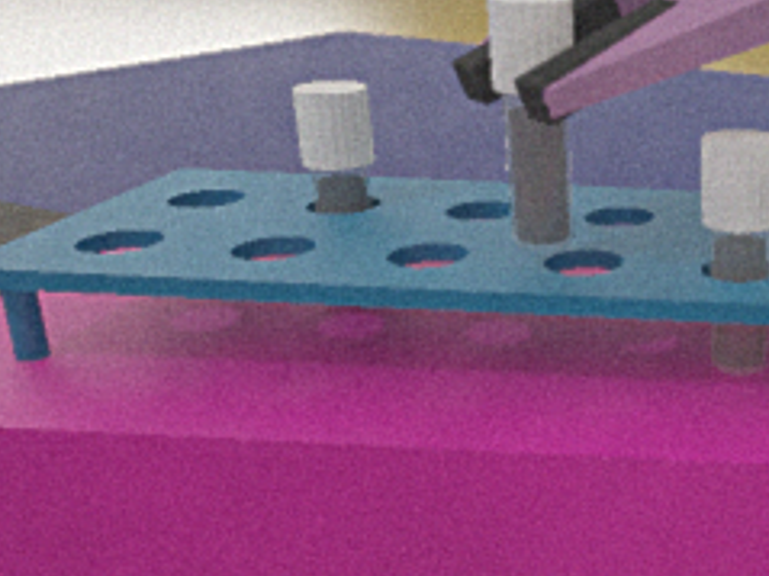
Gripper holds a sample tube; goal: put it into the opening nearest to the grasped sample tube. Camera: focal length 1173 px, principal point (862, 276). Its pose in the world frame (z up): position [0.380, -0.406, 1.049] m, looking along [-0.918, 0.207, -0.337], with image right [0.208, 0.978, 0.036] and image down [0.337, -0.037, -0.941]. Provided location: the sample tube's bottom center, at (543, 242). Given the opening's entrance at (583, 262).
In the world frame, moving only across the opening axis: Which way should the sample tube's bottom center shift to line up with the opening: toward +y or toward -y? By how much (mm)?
6.3 mm +y
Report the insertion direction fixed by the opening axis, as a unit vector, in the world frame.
[0.00, 0.00, -1.00]
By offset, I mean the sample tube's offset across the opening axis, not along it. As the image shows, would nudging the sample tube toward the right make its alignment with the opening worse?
No
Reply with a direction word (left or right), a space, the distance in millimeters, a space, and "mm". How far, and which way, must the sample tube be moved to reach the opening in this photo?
right 6.3 mm
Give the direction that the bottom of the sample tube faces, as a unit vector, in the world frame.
[0.00, 0.00, -1.00]
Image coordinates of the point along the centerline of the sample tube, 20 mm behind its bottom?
(536, 123)
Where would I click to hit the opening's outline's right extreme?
(623, 260)
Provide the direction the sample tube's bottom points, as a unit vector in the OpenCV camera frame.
[-0.04, 0.94, 0.34]
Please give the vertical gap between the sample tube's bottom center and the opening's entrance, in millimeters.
3.8
